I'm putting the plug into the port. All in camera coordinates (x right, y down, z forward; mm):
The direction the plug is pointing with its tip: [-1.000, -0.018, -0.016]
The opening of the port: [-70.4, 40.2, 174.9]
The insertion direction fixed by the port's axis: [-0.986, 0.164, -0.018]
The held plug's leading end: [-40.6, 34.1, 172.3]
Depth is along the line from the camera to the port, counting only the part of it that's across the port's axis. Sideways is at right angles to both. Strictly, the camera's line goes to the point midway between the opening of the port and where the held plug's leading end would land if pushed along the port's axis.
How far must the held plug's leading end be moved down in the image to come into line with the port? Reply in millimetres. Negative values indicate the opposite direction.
0.6

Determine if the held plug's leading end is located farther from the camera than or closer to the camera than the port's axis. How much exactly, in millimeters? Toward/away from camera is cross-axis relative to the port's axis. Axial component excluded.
closer, 3.3 mm

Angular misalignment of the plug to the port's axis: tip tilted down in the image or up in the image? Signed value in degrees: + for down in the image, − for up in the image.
-10
